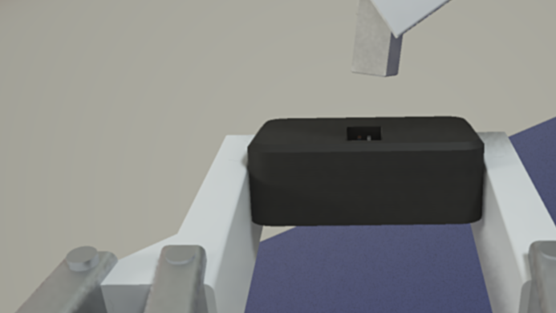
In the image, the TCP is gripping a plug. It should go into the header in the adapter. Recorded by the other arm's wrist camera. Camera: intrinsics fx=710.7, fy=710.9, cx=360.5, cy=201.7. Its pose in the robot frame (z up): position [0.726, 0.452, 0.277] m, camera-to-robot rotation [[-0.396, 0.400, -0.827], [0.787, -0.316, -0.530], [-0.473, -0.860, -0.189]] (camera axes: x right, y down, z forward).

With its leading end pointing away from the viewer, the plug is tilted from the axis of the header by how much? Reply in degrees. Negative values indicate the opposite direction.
-4.4

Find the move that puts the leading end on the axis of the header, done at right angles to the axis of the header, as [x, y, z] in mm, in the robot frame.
[-2.7, -3.5, 1.4]

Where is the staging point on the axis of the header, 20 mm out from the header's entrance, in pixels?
(362, 31)

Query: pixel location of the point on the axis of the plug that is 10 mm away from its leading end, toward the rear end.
(381, 20)

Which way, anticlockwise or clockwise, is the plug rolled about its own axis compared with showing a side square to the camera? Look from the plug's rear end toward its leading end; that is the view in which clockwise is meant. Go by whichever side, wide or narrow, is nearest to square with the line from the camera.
clockwise

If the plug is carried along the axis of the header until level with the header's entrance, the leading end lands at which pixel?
(375, 137)

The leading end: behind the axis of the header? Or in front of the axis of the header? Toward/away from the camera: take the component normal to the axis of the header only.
in front

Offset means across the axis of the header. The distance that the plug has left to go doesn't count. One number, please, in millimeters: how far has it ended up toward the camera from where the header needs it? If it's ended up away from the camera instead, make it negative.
+4 mm

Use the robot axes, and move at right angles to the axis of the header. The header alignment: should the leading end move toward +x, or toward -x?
-x

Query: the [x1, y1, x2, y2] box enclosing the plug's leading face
[350, 71, 397, 77]

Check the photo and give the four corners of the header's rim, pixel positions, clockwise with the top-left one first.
(346, 126), (381, 126), (382, 140), (345, 140)

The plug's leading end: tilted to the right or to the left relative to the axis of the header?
left

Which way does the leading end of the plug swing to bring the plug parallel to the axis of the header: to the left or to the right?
right

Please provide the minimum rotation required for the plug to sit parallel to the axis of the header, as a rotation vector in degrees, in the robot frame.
[5, 7, -3]

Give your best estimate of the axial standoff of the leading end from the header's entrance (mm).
12 mm

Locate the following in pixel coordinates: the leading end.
(375, 74)

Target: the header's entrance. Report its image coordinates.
(364, 133)

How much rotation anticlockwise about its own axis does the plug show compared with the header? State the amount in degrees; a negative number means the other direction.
-13.0

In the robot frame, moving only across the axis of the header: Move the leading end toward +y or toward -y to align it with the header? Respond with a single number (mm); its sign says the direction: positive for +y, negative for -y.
-3

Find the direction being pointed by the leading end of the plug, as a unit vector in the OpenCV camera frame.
[-0.12, 0.97, 0.23]

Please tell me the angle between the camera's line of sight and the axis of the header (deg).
78.2°
